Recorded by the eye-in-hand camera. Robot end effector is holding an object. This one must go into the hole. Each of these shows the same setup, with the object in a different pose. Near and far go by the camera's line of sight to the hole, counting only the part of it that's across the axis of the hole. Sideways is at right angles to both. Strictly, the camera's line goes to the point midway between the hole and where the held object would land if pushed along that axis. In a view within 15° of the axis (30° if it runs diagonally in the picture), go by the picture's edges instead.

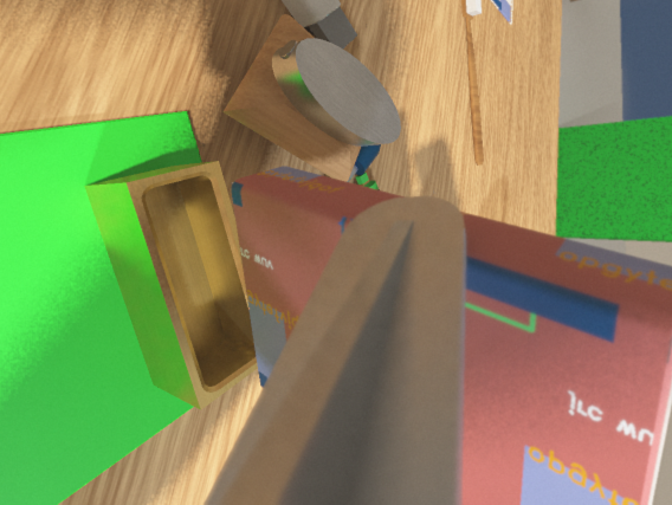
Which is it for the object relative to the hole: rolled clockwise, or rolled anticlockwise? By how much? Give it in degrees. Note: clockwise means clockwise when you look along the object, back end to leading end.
0.3 degrees clockwise

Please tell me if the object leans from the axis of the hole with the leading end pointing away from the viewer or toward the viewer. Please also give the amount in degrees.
7.3 degrees toward
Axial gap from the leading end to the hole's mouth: 27 mm

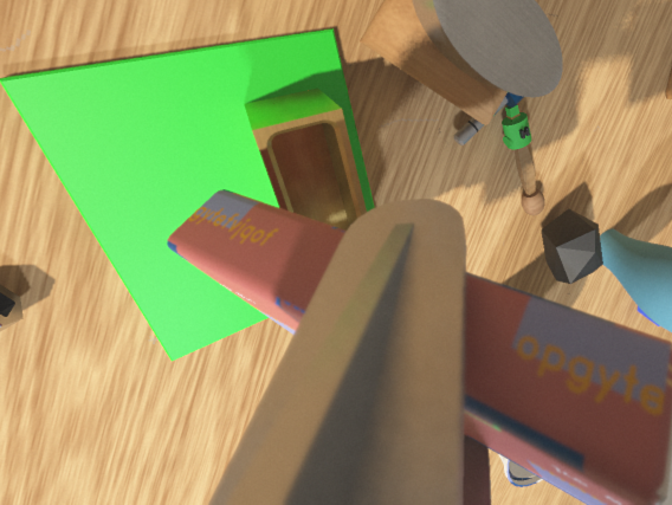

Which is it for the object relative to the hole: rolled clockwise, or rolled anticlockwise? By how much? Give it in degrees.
20.4 degrees anticlockwise
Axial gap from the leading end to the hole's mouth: 10 mm

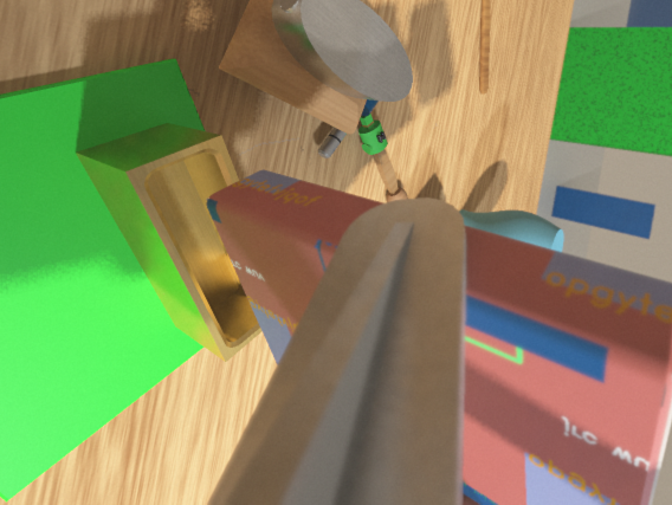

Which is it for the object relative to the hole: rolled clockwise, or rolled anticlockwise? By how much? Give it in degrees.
0.0 degrees

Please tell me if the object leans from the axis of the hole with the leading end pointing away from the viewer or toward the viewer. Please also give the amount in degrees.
0.0 degrees
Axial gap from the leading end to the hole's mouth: 23 mm

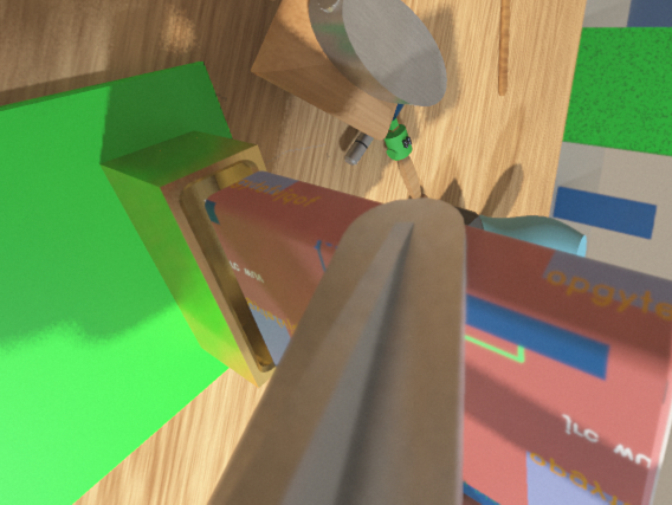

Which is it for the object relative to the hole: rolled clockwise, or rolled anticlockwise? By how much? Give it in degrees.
0.0 degrees

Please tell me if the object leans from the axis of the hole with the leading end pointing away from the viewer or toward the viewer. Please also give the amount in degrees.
0.2 degrees toward
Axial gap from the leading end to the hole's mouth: 6 mm

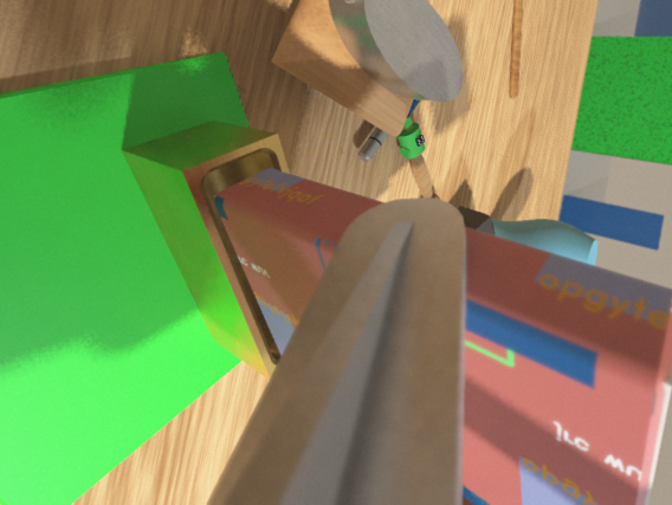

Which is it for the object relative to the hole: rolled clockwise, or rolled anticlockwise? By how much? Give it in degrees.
1.3 degrees anticlockwise

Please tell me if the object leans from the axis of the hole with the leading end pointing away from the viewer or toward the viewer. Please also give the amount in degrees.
1.1 degrees away
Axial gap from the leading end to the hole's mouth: 1 mm

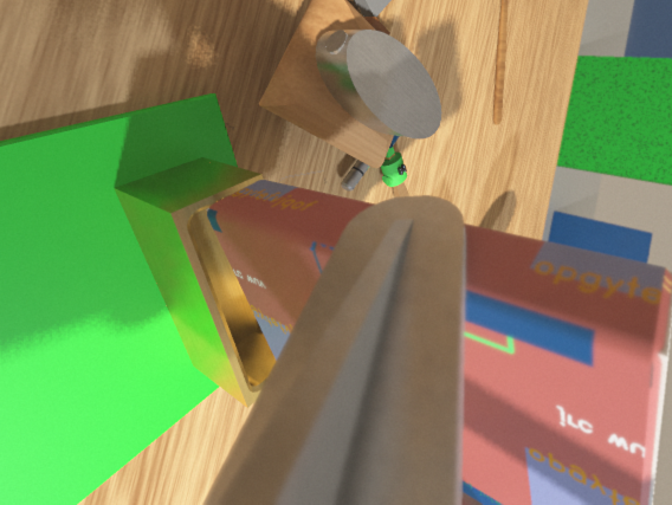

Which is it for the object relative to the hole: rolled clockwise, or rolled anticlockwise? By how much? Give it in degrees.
3.7 degrees anticlockwise

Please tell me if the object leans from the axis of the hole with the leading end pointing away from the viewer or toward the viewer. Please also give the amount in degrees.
2.8 degrees away
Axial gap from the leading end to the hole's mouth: 11 mm
